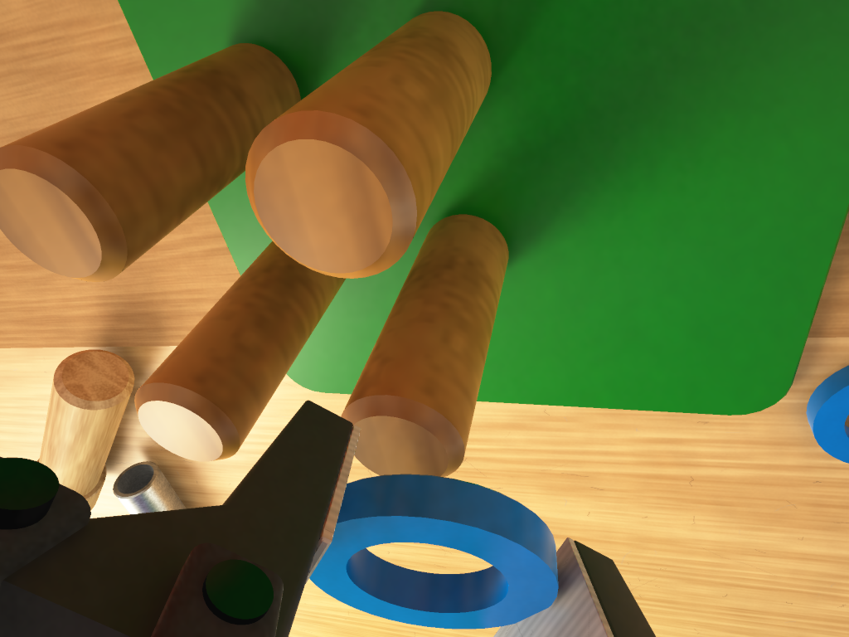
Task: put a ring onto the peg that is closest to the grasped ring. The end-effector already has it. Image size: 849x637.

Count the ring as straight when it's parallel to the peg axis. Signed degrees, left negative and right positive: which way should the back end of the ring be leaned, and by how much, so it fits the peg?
-7°
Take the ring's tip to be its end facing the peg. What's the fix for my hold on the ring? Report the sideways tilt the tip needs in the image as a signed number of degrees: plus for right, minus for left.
7°
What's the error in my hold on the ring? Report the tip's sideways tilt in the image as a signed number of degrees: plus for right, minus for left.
-7°
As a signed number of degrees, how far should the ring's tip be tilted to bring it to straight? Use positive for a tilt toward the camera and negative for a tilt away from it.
-2°
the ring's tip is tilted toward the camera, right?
yes
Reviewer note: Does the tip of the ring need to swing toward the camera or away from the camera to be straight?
The tip needs to swing 2° away from the camera.
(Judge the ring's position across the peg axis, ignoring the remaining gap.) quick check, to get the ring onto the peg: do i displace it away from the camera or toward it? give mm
toward the camera, 5 mm
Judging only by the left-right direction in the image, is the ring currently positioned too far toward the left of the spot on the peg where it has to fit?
No
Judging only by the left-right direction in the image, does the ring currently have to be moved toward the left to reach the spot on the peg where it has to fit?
Yes
